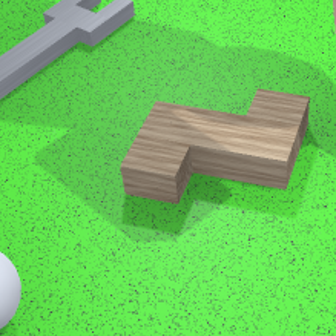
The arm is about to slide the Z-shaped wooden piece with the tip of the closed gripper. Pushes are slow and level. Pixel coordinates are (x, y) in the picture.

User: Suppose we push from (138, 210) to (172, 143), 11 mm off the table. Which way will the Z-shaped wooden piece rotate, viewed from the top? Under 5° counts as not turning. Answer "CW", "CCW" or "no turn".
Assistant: CW
